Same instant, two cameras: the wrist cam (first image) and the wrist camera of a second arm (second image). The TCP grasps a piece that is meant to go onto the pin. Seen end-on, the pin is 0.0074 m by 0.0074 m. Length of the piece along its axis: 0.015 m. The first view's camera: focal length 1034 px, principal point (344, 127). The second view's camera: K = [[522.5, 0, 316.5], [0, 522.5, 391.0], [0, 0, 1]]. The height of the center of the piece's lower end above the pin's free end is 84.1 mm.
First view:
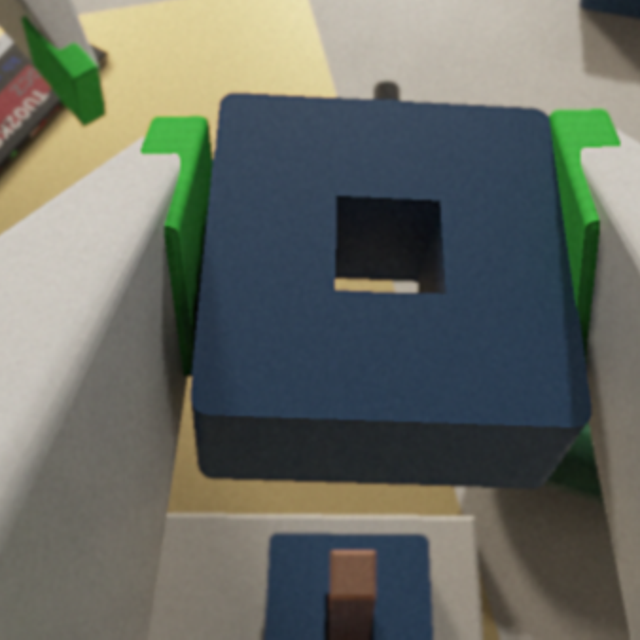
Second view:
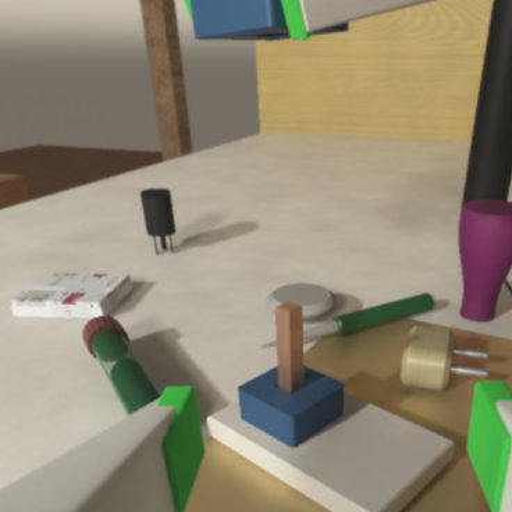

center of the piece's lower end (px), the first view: (372, 323)
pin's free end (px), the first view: (353, 573)
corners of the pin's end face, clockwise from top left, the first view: (334, 553), (372, 553), (372, 594), (333, 594)
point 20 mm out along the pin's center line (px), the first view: (356, 539)
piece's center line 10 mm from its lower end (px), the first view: (382, 273)
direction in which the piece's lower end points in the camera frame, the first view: [-0.08, 0.60, 0.80]
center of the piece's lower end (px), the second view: (272, 35)
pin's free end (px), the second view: (288, 306)
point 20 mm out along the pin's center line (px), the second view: (287, 253)
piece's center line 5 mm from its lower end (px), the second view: (270, 13)
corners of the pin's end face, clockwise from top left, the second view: (277, 306), (288, 301), (300, 305), (289, 311)
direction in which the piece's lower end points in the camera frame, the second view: [0.05, 0.86, 0.51]
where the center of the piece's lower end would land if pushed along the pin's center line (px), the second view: (282, 308)
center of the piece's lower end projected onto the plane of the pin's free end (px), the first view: (353, 551)

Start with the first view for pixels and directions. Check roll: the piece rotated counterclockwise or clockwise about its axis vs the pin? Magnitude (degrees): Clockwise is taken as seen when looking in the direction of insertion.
0 deg

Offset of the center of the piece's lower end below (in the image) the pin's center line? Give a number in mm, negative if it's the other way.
-3.4

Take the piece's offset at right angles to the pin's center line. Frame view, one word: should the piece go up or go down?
down

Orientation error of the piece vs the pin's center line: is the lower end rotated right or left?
left

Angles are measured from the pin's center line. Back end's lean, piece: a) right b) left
a

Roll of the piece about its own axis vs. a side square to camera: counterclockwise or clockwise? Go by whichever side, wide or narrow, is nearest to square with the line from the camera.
counterclockwise
